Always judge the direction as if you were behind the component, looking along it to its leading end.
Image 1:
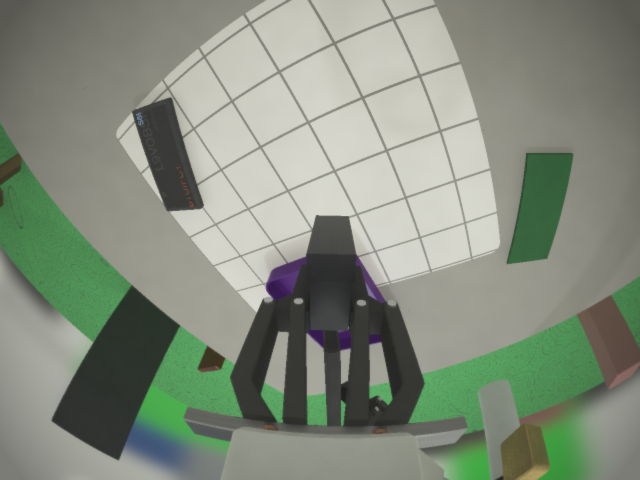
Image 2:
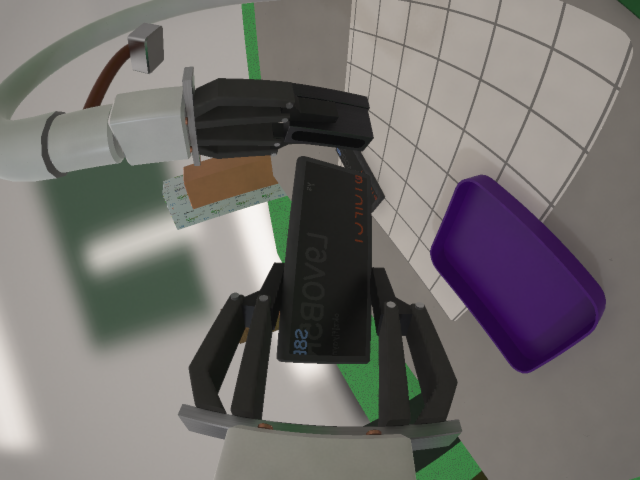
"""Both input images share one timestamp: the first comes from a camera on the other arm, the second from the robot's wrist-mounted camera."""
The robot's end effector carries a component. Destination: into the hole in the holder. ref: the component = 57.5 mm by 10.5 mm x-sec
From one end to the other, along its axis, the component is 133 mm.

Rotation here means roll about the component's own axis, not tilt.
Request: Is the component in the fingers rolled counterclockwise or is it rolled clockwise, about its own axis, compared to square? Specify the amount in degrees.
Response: Clockwise, 22°
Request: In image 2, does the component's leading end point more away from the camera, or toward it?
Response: Away
